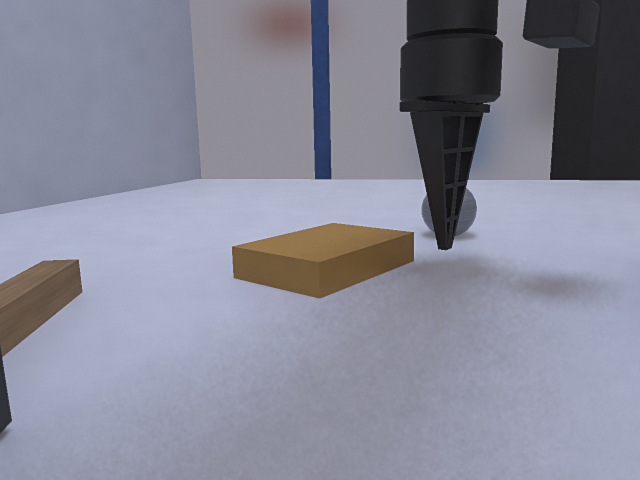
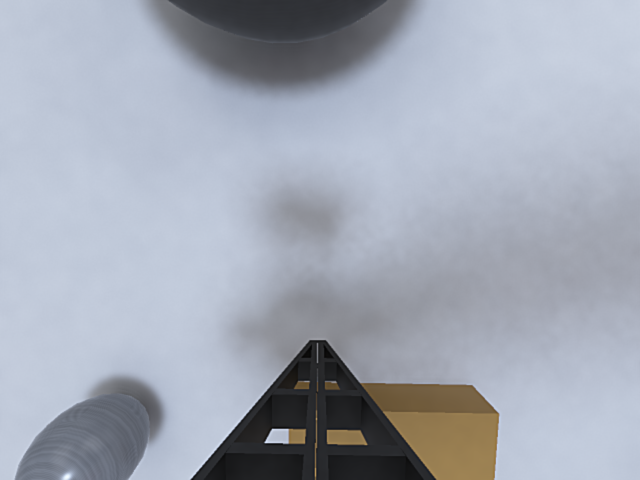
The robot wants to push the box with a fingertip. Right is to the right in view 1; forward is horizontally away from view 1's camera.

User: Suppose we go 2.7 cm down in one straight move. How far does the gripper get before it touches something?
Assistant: About 1.7 cm
